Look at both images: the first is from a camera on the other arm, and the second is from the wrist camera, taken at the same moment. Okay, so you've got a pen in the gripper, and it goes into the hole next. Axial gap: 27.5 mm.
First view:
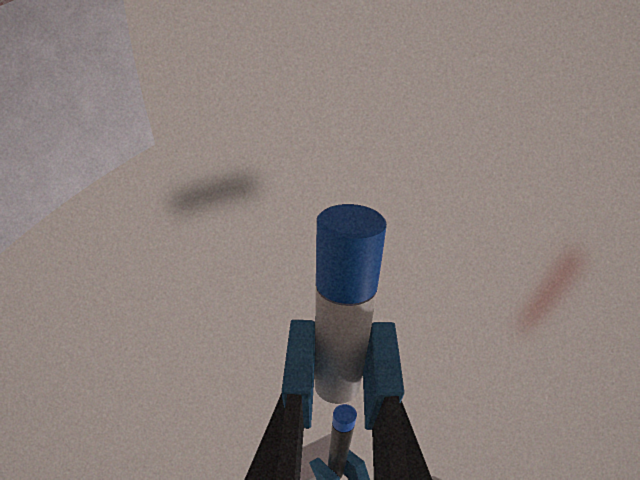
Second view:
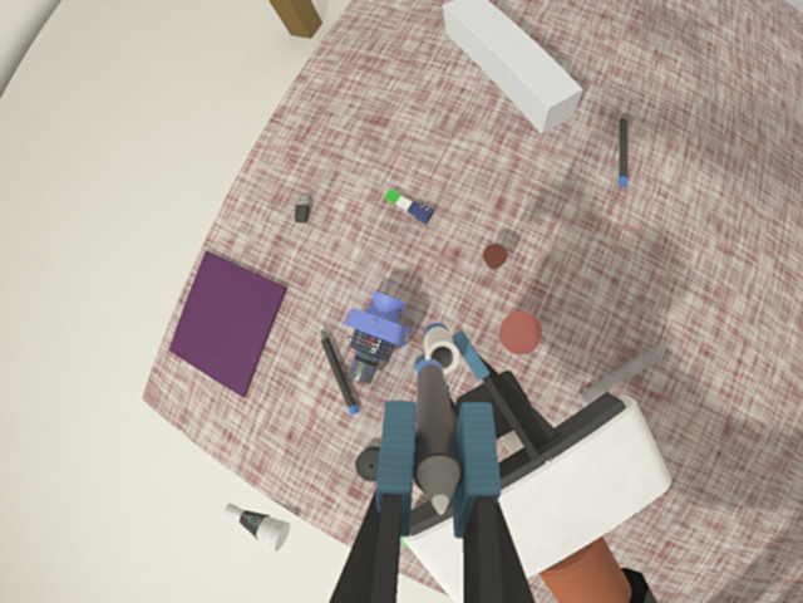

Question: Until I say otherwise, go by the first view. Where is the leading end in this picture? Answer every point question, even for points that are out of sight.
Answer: [345, 412]
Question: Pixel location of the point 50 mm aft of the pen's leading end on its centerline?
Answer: [338, 455]
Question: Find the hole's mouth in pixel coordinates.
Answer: [337, 384]
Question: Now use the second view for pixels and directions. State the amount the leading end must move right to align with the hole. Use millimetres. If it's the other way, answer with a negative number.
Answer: 6.2
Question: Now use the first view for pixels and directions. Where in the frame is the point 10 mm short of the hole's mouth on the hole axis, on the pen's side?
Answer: [335, 399]
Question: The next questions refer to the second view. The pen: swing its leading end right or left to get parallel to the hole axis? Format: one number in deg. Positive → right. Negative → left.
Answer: 0
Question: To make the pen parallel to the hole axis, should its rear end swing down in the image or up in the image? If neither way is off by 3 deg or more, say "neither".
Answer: neither
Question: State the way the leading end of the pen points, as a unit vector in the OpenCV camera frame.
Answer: [0.05, -0.08, 1.00]
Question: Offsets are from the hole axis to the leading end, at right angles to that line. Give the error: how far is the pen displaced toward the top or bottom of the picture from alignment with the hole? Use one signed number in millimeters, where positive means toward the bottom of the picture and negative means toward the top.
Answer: -0.7 mm
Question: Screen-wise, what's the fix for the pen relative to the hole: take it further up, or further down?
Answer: Take it further down on the screen.
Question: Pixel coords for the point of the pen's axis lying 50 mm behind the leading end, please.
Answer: [434, 416]
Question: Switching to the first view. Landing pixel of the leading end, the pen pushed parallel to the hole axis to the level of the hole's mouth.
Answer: [351, 375]
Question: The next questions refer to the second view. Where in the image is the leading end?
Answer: [430, 371]
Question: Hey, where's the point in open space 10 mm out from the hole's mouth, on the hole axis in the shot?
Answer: [443, 362]
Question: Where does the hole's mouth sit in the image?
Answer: [442, 357]
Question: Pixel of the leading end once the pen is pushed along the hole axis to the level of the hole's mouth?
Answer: [428, 356]
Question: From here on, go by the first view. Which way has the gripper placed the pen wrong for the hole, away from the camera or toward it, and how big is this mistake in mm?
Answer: Away from the camera, 4.5 mm.
